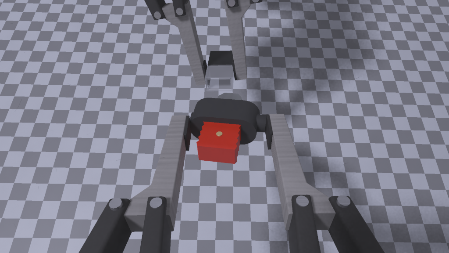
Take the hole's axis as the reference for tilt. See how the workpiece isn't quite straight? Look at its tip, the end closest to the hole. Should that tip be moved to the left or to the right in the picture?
Left

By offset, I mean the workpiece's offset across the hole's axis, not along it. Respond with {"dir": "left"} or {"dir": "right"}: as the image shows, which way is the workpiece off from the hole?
{"dir": "right"}

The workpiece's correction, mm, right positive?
-8.7 mm

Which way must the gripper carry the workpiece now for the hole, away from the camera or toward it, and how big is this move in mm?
Away from the camera, 12.1 mm.
